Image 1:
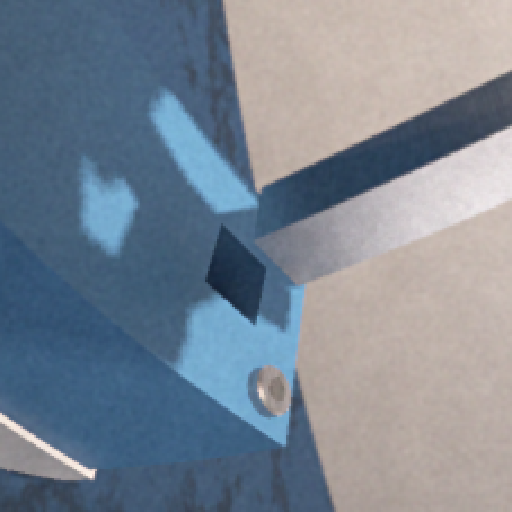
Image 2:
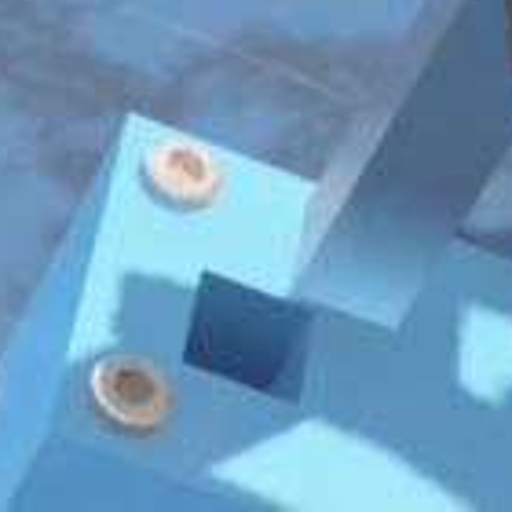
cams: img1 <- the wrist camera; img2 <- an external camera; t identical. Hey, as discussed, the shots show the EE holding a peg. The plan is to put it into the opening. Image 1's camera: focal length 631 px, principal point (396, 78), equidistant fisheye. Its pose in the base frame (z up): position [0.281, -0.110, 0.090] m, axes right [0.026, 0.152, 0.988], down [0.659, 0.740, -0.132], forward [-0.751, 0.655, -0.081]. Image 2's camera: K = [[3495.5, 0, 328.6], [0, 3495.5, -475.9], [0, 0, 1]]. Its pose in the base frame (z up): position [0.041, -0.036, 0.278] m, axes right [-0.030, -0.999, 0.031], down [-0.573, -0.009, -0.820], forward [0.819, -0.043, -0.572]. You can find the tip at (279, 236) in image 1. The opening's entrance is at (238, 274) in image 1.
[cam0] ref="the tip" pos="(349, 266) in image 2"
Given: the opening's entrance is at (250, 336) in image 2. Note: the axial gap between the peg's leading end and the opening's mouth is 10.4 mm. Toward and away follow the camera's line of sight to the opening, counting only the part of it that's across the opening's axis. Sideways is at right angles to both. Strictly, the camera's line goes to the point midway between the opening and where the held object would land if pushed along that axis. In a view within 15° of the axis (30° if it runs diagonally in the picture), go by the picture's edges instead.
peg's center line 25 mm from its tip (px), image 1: (469, 153)
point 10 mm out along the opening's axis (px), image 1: (298, 252)
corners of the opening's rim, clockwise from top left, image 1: (221, 223), (266, 268), (255, 326), (205, 281)
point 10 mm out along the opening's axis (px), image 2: (294, 261)
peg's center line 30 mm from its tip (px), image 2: (488, 38)
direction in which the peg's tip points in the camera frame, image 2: [-0.35, 0.71, 0.62]
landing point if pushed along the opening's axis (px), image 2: (302, 344)
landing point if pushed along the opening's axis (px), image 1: (214, 260)
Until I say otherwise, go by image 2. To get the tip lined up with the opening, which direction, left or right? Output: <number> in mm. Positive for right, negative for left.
-4.1
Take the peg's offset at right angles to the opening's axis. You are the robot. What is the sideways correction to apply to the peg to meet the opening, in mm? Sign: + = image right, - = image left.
-4.1 mm
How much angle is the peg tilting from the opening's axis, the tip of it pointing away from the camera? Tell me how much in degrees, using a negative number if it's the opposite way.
3
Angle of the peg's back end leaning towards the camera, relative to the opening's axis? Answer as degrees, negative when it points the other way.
3
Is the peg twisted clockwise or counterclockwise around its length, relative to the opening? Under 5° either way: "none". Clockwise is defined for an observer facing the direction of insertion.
none
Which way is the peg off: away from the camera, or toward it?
away
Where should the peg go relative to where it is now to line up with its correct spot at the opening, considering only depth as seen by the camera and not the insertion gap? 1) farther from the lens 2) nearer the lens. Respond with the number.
2
